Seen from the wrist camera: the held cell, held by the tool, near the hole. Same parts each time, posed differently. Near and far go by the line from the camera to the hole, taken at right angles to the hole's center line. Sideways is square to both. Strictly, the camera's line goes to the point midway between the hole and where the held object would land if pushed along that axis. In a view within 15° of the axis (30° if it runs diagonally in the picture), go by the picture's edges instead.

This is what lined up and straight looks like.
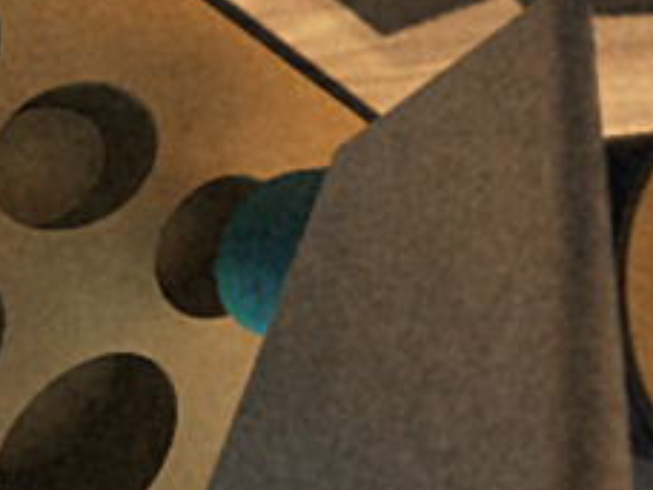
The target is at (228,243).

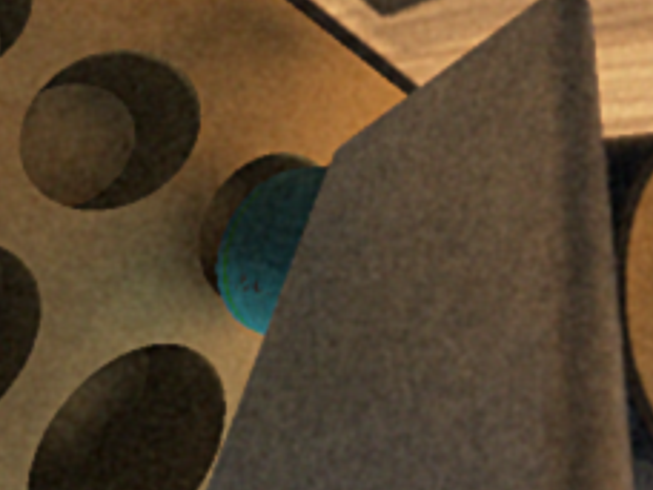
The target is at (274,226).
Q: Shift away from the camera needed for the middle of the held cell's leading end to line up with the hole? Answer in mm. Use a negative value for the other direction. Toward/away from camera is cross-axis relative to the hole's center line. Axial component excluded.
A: +0.8
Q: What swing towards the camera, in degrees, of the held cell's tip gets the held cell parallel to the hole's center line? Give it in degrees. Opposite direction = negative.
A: 0.0
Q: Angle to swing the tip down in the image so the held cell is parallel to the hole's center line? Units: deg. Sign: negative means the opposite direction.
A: 0.0
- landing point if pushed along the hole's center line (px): (263,244)
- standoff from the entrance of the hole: 8.2 mm

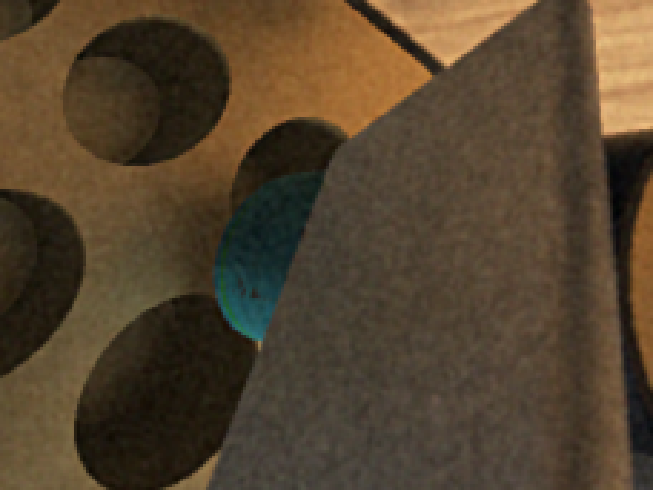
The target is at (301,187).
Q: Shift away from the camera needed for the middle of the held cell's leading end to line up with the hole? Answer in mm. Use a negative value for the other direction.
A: +3.2
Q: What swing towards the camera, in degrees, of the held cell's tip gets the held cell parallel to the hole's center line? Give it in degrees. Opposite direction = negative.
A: -0.4
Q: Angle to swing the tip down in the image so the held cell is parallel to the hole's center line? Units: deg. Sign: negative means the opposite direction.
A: -0.6
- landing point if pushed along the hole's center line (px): (261,250)
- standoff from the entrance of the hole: 8.0 mm

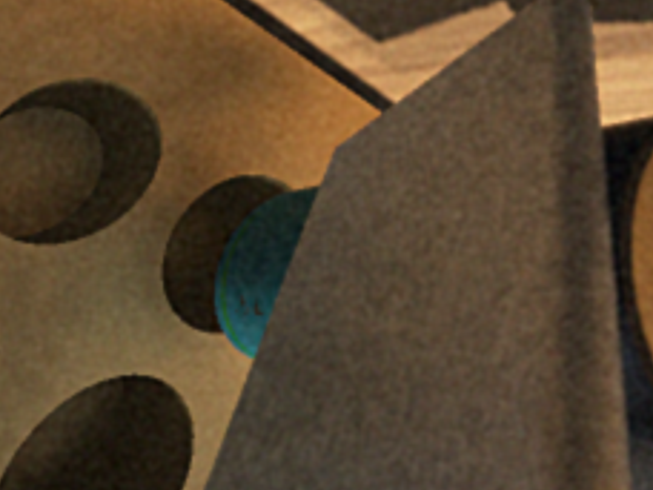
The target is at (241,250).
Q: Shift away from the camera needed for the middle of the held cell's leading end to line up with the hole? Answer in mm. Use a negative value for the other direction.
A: -1.5
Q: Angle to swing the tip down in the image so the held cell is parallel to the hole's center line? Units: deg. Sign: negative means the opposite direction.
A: -3.2
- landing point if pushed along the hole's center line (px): (251,265)
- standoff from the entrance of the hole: 11.1 mm

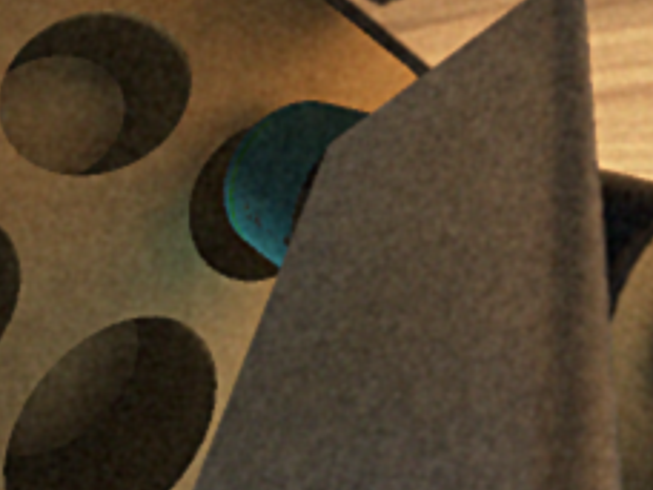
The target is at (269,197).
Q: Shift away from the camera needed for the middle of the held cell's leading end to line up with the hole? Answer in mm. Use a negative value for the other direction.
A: -1.4
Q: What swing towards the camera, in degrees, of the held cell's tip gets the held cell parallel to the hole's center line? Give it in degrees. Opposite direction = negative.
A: +0.6
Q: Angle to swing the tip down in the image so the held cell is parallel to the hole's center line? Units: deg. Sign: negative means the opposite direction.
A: +11.4
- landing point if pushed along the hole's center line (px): (285,174)
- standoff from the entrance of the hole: 3.6 mm

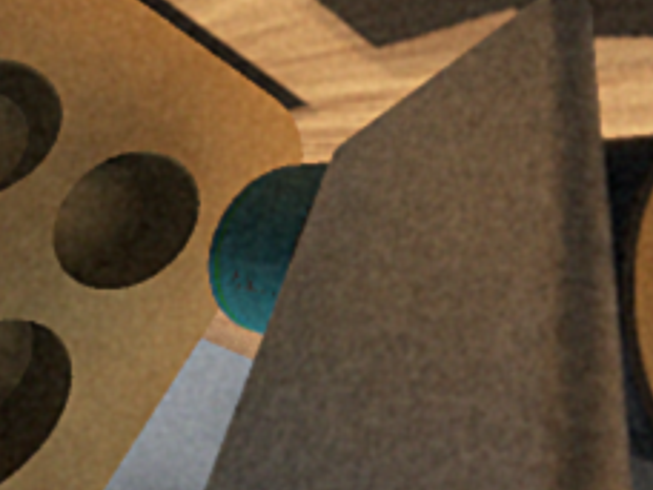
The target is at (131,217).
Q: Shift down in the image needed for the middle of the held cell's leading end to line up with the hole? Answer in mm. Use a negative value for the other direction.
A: -2.3
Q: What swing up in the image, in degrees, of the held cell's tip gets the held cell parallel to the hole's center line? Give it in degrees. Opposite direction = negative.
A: -0.6
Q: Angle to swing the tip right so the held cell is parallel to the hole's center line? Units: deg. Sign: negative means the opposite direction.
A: +1.3
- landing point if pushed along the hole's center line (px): (195,237)
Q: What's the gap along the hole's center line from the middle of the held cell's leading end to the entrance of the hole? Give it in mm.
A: Unclear from nearly end-on: about 20 to 31 mm. A look from the side would settle it.

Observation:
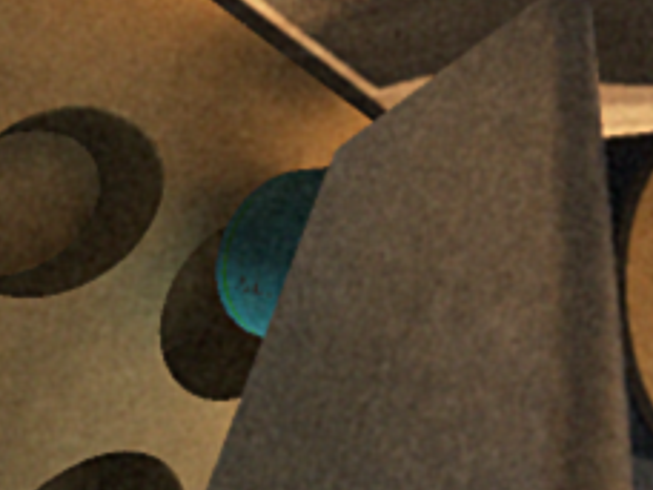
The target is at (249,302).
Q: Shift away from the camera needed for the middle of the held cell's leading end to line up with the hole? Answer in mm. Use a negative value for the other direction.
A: -1.5
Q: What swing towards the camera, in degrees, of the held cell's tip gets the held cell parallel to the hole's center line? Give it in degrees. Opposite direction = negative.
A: 0.0
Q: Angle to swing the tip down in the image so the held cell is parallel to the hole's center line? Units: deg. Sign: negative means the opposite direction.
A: 0.0
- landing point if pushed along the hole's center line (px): (283,247)
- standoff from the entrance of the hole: 2.6 mm

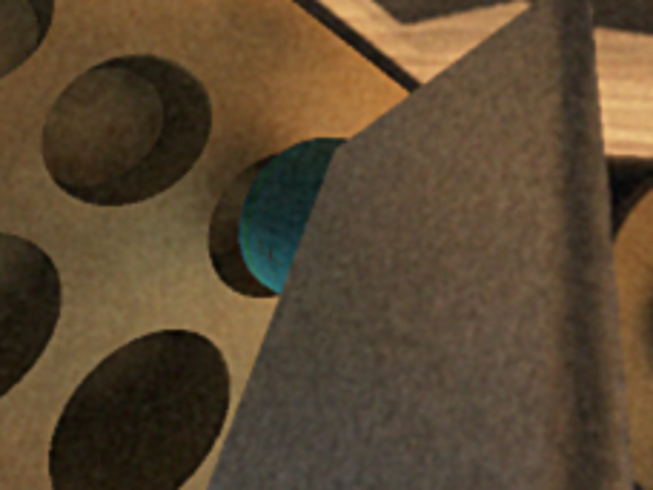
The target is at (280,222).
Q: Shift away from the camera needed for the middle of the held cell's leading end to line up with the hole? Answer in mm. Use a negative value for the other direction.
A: +1.3
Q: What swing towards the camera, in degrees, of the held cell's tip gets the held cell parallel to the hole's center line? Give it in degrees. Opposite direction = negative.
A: 0.0
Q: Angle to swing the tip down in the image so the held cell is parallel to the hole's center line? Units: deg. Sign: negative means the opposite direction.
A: 0.0
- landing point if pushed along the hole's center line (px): (278,201)
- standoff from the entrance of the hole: 11.4 mm
